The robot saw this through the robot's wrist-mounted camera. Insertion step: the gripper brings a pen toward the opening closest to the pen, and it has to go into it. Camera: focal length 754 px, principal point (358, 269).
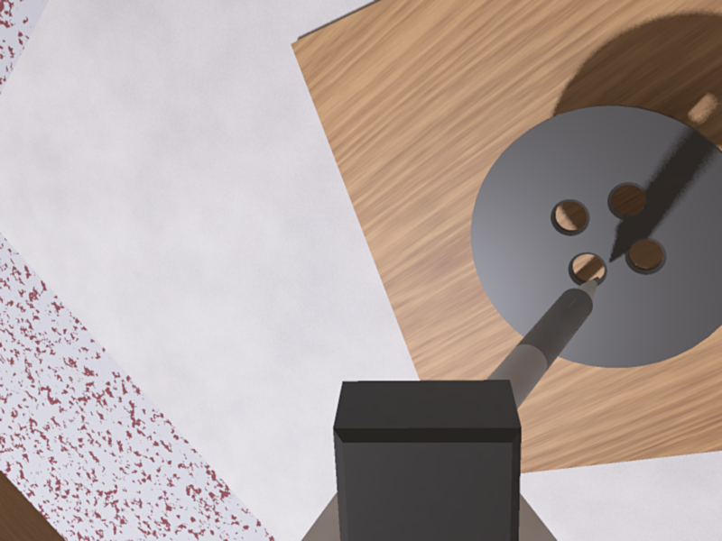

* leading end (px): (597, 277)
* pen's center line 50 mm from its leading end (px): (538, 349)
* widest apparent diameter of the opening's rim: 33 px
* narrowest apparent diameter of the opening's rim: 29 px
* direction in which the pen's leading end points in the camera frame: [0.53, -0.33, 0.78]
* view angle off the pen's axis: 25.6°
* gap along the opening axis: 7 mm
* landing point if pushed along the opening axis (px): (600, 270)
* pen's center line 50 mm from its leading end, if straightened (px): (569, 347)
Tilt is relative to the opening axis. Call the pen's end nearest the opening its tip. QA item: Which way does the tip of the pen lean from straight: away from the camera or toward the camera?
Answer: The tip leans 4.5° toward the camera.
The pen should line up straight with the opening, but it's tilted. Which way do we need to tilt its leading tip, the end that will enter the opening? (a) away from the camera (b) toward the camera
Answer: a
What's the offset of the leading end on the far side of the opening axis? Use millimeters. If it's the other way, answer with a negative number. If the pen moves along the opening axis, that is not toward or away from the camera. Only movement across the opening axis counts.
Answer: -1
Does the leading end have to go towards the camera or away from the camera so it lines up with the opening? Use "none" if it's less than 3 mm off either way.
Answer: none
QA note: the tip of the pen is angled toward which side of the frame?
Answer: Right
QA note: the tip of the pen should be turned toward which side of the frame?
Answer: Left
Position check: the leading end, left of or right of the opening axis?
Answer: right
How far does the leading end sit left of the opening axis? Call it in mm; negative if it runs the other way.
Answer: -3
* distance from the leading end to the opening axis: 4 mm
